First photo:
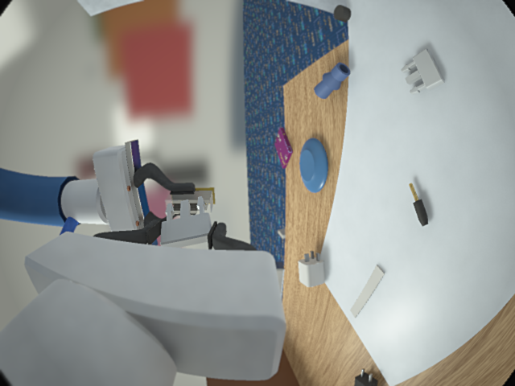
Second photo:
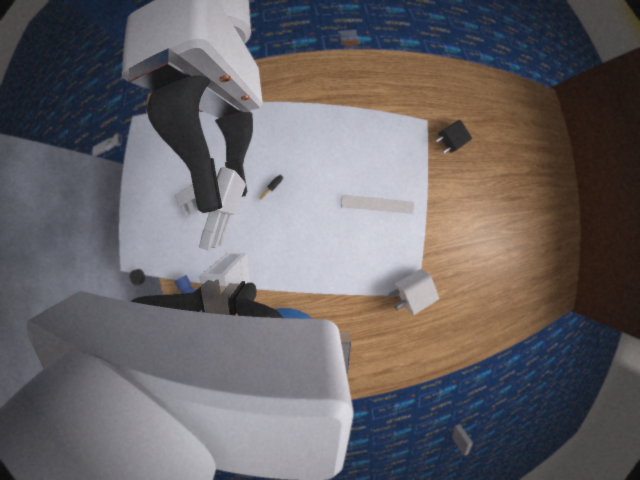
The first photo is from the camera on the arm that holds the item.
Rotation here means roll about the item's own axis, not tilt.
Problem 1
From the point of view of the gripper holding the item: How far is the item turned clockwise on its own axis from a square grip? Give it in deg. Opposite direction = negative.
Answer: -3
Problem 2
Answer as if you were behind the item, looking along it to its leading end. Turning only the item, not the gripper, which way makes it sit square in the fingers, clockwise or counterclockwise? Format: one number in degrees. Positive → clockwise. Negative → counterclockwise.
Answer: 3
